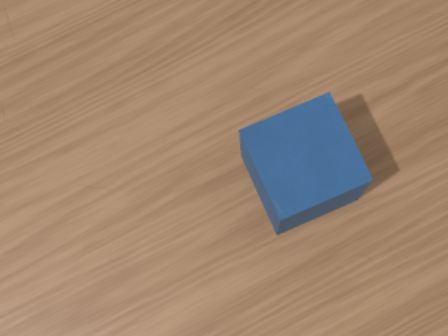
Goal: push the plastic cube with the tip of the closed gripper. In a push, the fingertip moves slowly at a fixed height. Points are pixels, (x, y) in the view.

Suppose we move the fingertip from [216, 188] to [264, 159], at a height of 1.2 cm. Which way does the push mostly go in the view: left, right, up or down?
right

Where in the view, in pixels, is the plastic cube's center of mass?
[301, 167]

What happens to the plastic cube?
It slides, and turns clockwise by about 15° (seen from above).
